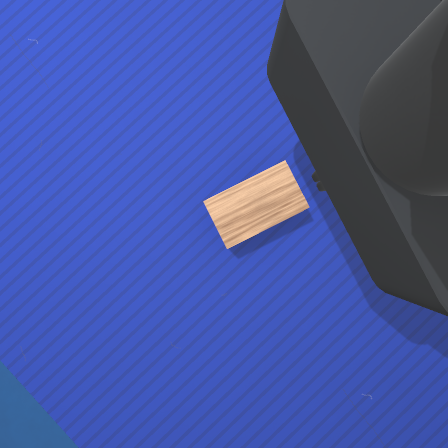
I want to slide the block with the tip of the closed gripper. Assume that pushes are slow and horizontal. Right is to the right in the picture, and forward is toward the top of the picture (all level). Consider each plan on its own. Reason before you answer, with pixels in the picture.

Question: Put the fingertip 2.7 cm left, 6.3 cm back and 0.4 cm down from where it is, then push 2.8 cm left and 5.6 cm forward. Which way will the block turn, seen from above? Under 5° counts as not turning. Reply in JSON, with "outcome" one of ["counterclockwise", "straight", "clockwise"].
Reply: Center of mass: (254, 206)
Path: (281, 275) to (239, 191)
Looking along the push, its line passes 0.5 cm left of the center of mass.
Pushing on the left turns it clockwise.
Answer: {"outcome": "clockwise"}

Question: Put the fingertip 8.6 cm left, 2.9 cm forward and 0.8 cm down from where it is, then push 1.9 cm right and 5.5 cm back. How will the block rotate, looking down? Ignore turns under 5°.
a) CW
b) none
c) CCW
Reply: Center of mass: (254, 206)
Path: (194, 140) to (221, 218)
Looking along the push, its line passes 2.4 cm right of the center of mass.
Pushing on the right turns it counterclockwise.
Answer: c

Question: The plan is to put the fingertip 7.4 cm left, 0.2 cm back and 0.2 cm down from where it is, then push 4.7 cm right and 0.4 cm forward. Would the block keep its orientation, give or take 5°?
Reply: Center of mass: (254, 206)
Path: (210, 183) to (280, 177)
Looking along the push, its line passes 1.7 cm left of the center of mass.
Pushing on the left turns it clockwise.
Answer: No
